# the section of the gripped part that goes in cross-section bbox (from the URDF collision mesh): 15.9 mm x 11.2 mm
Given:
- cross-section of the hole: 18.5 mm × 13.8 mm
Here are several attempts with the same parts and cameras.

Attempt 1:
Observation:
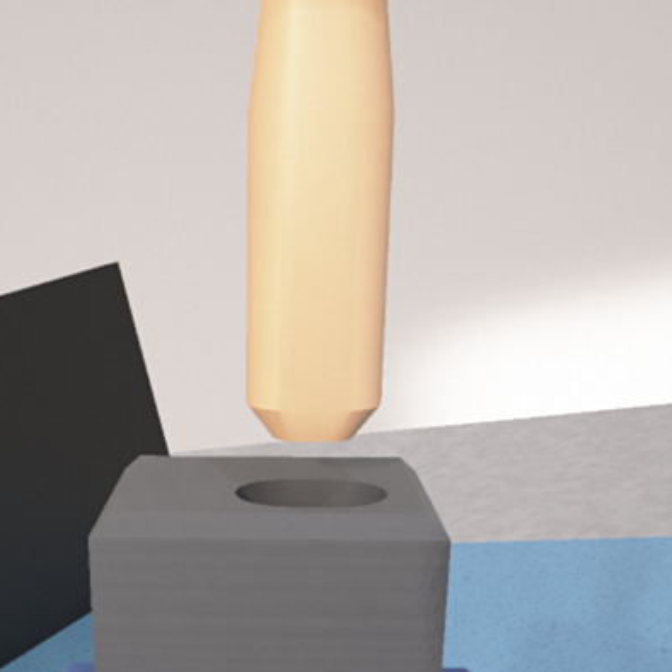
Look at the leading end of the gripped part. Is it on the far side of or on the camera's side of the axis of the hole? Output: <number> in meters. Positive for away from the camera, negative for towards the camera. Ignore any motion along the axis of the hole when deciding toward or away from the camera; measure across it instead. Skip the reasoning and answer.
0.000
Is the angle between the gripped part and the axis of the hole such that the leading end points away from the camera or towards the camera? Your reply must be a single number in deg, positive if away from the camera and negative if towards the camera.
0
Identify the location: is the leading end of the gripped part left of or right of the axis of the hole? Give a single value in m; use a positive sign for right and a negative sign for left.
0.000
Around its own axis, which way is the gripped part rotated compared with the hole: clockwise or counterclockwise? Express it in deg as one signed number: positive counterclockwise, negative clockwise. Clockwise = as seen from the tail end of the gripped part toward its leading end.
0
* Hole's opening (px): [310, 492]

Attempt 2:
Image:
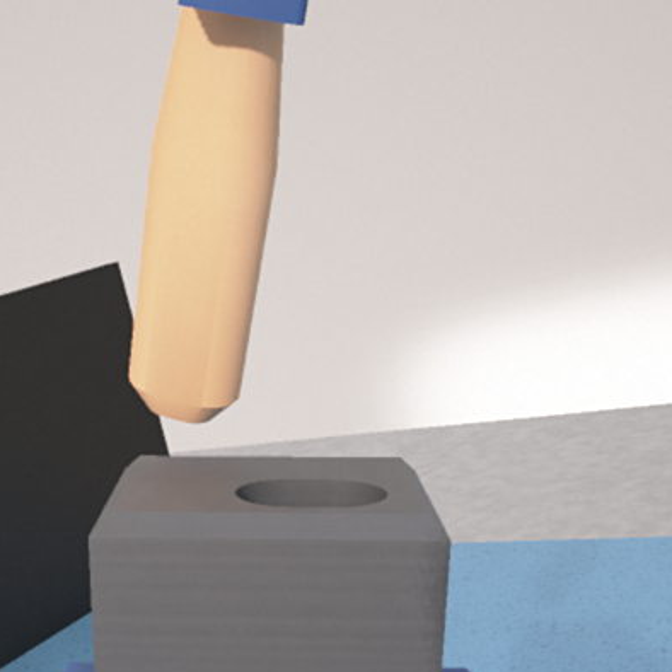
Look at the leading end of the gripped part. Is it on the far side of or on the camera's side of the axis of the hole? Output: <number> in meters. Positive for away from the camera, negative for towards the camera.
0.028
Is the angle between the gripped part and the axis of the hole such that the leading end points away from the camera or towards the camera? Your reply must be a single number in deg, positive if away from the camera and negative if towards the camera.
17
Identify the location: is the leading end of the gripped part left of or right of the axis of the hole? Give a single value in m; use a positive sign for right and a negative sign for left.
-0.017
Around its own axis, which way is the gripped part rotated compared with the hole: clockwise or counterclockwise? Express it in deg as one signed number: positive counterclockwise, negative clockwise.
-13
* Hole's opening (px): [310, 492]

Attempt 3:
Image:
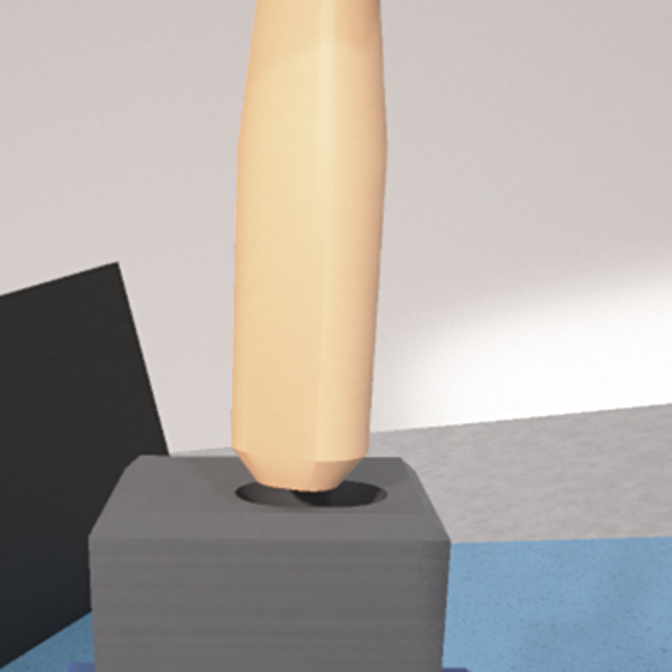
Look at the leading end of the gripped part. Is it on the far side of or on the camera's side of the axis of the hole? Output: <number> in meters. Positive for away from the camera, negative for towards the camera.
-0.007
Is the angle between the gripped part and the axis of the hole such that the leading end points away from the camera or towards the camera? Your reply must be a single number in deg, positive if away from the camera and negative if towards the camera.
0
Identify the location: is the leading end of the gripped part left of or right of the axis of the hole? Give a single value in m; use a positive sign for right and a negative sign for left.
-0.002
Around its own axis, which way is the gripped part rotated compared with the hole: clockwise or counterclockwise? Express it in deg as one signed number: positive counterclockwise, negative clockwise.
-23
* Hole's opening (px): [310, 492]

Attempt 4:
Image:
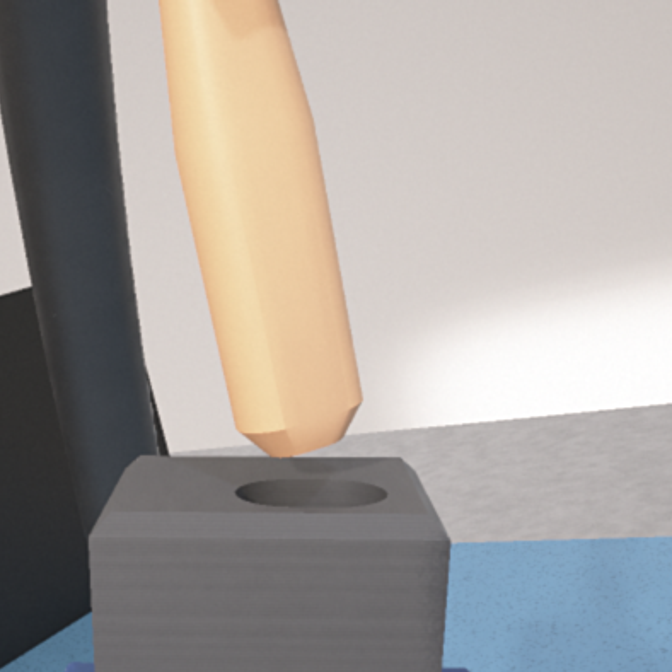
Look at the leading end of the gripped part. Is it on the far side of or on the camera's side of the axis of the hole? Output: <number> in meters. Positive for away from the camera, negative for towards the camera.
0.002
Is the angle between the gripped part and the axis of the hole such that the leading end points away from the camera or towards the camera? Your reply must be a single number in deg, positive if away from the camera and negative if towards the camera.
3
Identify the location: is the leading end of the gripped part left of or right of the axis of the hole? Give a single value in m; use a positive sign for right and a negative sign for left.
-0.001
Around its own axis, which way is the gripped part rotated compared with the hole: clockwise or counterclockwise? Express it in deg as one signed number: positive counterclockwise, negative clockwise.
22
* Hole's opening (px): [310, 492]
